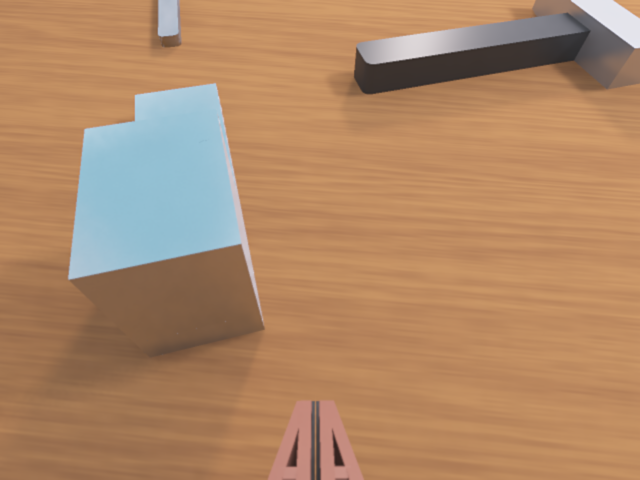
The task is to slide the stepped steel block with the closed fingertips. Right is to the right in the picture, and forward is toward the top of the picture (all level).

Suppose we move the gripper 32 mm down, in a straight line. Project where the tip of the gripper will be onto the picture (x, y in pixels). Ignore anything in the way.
(315, 436)

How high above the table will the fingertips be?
28 mm

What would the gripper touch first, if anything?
Nothing
